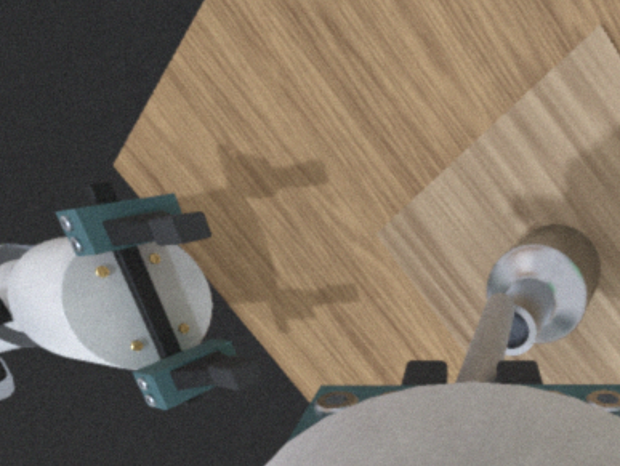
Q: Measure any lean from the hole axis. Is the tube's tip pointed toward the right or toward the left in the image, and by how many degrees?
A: Toward the left, 11.6°
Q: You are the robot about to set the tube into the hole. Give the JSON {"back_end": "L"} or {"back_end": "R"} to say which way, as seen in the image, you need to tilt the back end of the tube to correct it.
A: {"back_end": "L"}
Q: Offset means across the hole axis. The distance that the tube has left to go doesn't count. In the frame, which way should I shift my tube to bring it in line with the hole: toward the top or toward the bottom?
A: bottom
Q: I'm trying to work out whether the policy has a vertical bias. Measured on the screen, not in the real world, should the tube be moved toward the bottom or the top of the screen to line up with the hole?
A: Bottom
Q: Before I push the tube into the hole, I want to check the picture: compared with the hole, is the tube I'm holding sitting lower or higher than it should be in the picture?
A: higher
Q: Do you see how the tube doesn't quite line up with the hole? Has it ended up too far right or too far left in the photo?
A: It's ended up too far left.
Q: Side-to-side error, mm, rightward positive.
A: -2.6 mm
